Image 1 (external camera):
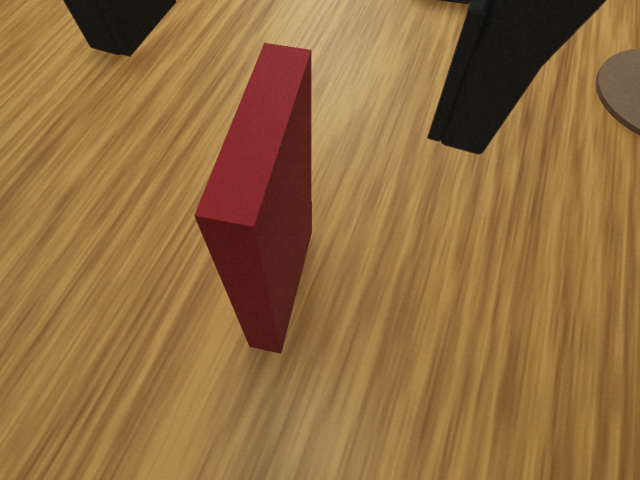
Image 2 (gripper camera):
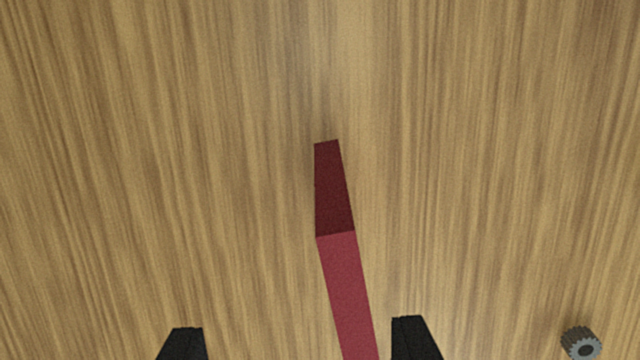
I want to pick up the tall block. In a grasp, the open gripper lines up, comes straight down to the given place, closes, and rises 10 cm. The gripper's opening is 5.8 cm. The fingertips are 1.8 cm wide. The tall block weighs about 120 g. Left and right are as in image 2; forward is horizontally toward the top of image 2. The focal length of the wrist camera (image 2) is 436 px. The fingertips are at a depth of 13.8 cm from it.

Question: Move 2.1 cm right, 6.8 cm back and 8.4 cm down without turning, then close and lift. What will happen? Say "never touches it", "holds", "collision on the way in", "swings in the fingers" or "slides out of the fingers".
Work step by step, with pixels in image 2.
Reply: Open fingertips: [291, 331] and [396, 326]
Their height above the table: 7.7 cm
Way in: clear.
Between the pads: nothing. They close 0.5 cm to the side of it.
Answer: never touches it

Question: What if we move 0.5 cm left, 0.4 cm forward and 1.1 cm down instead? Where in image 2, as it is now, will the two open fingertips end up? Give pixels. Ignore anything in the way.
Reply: [197, 315] and [370, 306]
